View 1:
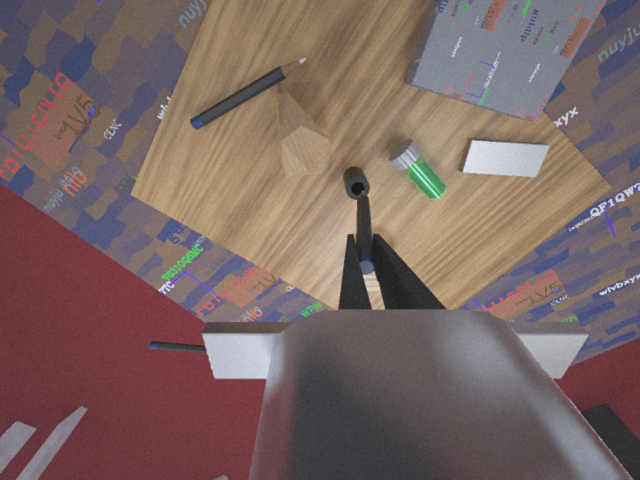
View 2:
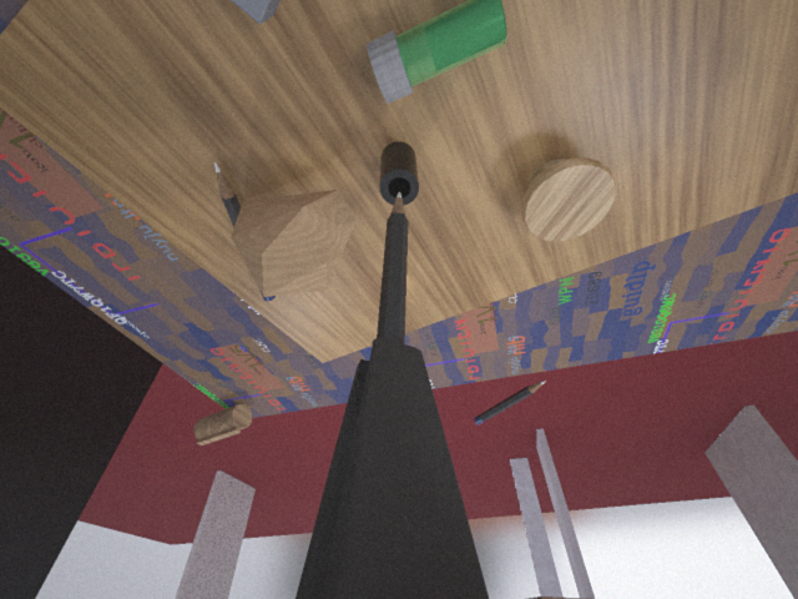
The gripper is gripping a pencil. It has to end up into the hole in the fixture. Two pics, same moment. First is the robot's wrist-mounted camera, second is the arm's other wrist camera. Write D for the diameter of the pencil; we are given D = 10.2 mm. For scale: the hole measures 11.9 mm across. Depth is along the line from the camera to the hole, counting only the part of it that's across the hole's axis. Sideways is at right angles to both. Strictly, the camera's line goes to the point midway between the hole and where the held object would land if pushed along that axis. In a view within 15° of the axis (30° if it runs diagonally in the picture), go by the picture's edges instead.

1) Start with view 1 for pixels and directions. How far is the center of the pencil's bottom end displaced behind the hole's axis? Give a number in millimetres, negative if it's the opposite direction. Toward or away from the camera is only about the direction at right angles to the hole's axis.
-0.2
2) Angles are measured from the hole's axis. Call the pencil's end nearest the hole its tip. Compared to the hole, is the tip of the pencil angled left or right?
Right.
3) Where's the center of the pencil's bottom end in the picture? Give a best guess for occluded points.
(362, 191)
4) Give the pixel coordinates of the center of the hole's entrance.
(357, 188)
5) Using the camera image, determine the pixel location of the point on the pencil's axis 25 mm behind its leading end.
(363, 202)
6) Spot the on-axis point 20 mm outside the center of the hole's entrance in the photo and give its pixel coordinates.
(360, 196)
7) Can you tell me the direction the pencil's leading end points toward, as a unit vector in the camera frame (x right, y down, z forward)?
[0.12, -0.48, 0.87]
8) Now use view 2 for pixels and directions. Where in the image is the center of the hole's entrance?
(399, 188)
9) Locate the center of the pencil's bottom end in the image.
(399, 193)
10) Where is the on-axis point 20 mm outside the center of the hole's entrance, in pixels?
(399, 208)
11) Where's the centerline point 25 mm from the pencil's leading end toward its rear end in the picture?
(397, 225)
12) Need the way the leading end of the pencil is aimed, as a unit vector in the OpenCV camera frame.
[0.04, -0.79, 0.62]
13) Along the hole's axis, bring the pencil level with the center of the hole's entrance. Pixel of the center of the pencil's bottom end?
(399, 182)
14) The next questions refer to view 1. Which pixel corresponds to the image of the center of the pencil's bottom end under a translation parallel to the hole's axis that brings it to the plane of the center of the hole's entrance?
(361, 187)
